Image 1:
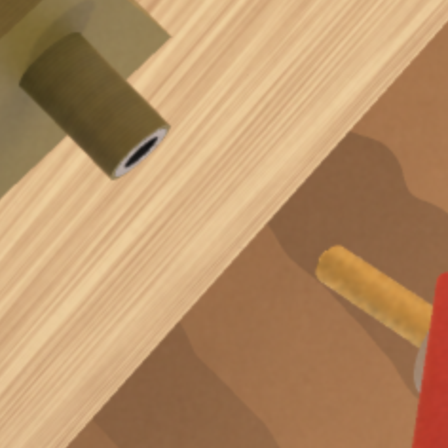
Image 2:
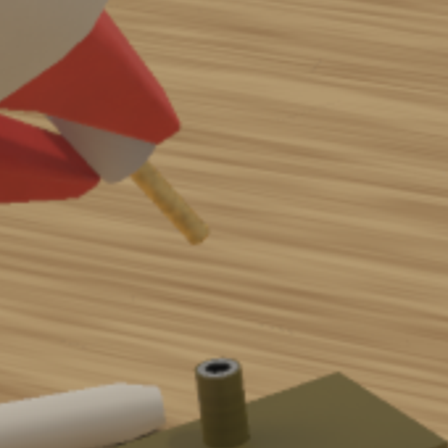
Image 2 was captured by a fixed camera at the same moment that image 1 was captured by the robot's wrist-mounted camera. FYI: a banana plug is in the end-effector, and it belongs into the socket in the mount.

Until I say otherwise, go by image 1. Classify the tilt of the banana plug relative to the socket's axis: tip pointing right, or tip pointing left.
left
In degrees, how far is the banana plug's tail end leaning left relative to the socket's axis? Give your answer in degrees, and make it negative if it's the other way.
-9
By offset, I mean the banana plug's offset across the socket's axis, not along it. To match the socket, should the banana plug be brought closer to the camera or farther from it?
Closer
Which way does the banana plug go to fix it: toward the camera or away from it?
Toward the camera, 2 mm.
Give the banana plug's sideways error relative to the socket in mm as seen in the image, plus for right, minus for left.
+6 mm
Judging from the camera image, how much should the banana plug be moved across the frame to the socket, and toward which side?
6 mm toward the left
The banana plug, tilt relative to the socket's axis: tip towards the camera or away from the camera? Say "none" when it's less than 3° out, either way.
away
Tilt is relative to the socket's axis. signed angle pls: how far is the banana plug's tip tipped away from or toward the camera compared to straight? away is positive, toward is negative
+32°
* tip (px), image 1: (327, 261)
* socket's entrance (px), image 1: (140, 152)
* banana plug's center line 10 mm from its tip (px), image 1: (396, 307)
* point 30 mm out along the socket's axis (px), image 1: (352, 368)
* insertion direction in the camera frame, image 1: [-0.71, -0.69, 0.09]
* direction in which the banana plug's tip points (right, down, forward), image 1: [-0.76, -0.36, 0.54]
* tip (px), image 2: (202, 238)
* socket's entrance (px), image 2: (217, 368)
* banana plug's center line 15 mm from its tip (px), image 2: (142, 172)
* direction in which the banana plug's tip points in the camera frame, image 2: [0.55, 0.62, 0.55]
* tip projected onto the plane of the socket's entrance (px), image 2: (216, 352)
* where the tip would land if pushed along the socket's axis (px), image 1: (185, 116)
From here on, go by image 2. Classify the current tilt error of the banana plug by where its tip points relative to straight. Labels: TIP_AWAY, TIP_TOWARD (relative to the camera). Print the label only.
TIP_AWAY
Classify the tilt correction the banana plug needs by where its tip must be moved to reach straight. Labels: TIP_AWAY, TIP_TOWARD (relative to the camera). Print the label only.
TIP_TOWARD
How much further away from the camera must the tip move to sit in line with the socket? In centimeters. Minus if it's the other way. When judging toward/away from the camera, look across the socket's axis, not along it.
-0.6
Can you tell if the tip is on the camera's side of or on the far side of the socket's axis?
far side
